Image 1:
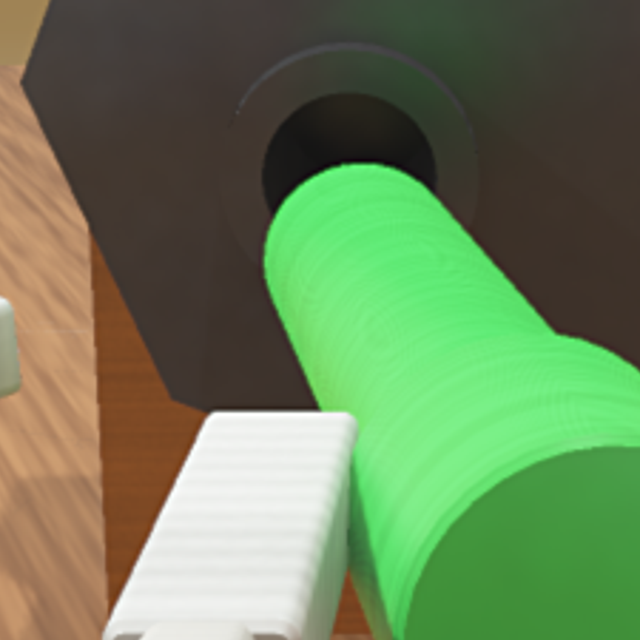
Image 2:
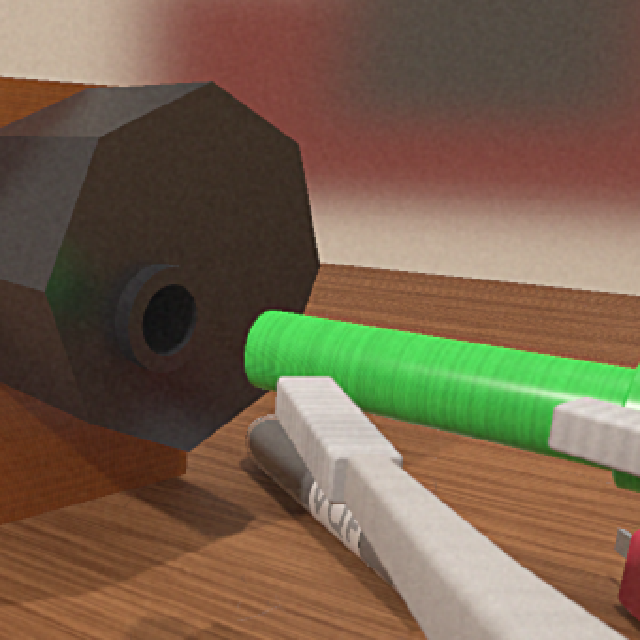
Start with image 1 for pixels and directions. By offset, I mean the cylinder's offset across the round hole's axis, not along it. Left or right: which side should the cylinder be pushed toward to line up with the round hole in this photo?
left
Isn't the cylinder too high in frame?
No
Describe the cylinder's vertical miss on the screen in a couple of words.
Too far down
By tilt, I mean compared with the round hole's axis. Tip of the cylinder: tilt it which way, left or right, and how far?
9° to the right
